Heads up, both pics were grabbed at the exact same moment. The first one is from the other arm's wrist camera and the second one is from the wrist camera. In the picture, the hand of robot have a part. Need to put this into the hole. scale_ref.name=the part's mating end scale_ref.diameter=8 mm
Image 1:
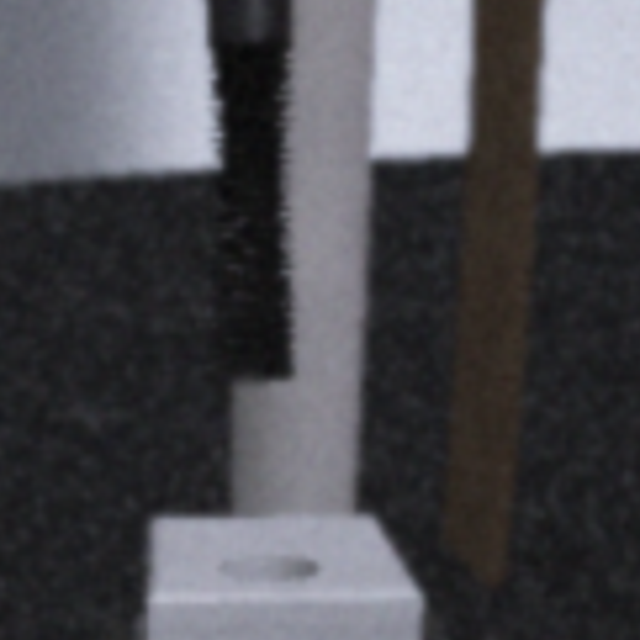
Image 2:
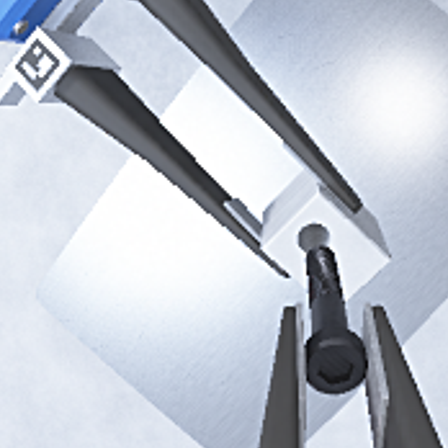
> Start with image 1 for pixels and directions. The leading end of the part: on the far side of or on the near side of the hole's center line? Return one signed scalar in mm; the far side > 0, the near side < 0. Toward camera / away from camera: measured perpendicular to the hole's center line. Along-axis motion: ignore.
0
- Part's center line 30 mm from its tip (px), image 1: [250, 36]

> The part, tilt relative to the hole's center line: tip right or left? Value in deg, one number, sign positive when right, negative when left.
0
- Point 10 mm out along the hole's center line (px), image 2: [315, 252]
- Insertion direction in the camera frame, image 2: [0.04, -0.34, 0.94]
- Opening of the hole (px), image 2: [314, 239]
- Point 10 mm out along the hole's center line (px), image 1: [269, 459]
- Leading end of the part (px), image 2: [320, 258]
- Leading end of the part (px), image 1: [252, 376]

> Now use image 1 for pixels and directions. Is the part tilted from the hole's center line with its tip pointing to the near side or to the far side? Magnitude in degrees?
0°
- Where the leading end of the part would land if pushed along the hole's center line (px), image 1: [252, 568]
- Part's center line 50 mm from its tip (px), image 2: [334, 356]
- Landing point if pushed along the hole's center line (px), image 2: [317, 235]
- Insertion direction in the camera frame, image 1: [0.01, 0.98, 0.20]
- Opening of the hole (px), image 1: [268, 567]
